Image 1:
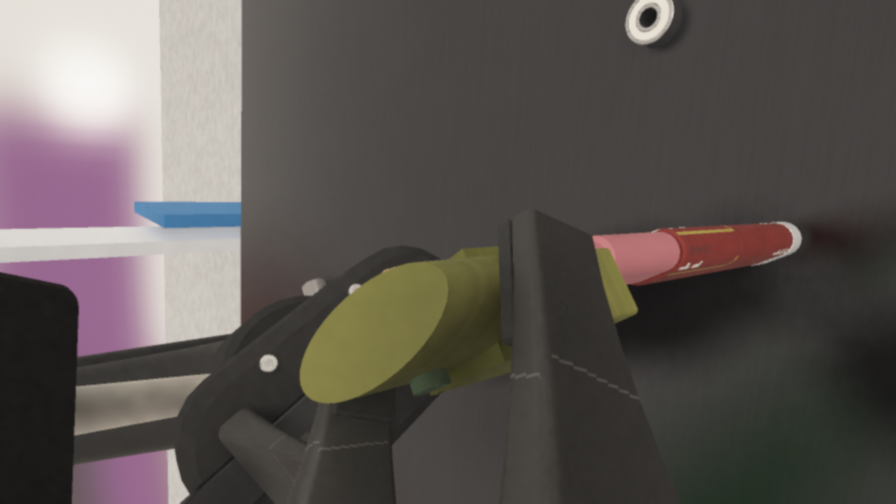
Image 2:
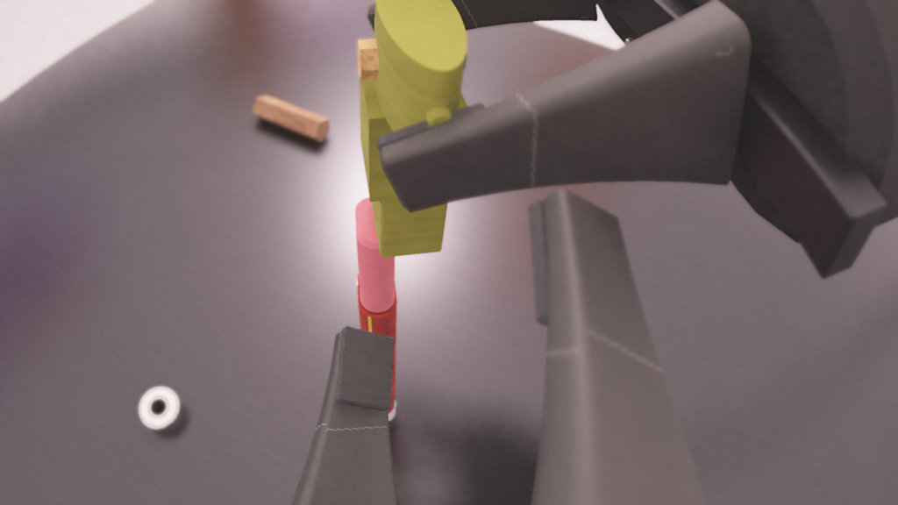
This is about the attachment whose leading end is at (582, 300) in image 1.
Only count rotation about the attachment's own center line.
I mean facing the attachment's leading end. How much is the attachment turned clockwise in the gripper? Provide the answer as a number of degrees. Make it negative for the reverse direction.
3
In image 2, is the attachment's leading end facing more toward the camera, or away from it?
away
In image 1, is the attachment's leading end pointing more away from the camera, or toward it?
away
